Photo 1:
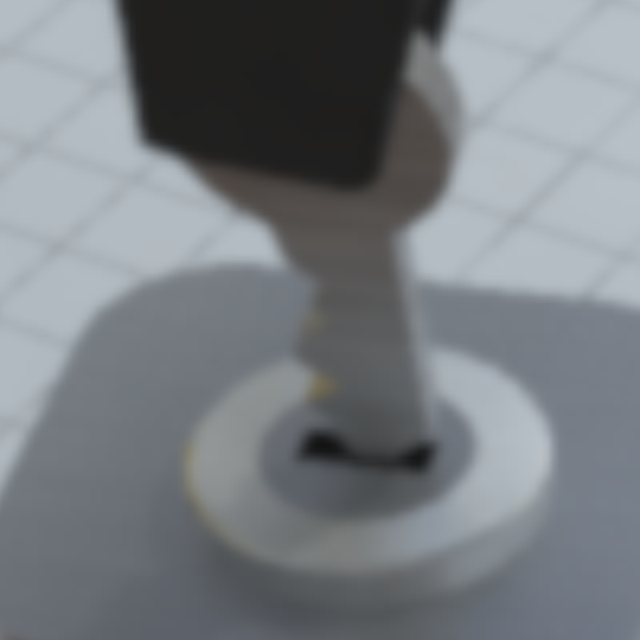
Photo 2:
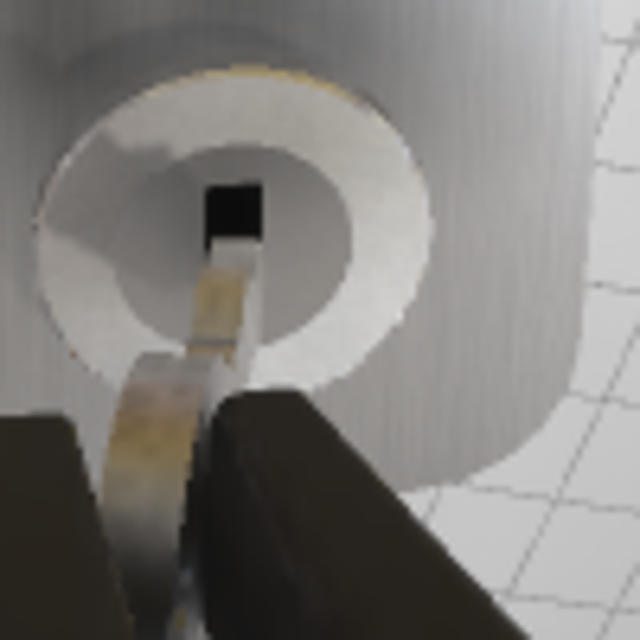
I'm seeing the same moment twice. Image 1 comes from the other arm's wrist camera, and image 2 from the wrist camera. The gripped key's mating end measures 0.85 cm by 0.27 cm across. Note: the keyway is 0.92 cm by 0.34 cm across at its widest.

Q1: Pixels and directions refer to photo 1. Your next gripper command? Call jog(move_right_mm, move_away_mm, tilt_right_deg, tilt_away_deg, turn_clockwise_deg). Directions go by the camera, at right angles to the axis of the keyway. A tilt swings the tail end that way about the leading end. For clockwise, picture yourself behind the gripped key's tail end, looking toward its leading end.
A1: jog(-0.8, -0.3, 3, 10, 0)
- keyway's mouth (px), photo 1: [367, 451]
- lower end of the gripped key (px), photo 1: [378, 442]
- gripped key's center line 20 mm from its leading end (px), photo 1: [337, 234]
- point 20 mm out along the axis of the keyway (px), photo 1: [341, 206]
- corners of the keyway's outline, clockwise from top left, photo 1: [307, 428], [440, 443], [427, 474], [293, 459]
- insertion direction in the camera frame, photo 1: [0.01, 0.75, 0.66]
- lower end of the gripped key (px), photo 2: [242, 261]
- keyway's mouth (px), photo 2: [233, 250]
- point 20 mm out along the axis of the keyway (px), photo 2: [255, 414]
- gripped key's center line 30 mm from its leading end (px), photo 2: [164, 530]
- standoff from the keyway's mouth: 0.4 mm
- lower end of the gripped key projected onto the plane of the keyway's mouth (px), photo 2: [242, 259]
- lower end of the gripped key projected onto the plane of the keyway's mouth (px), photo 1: [378, 446]
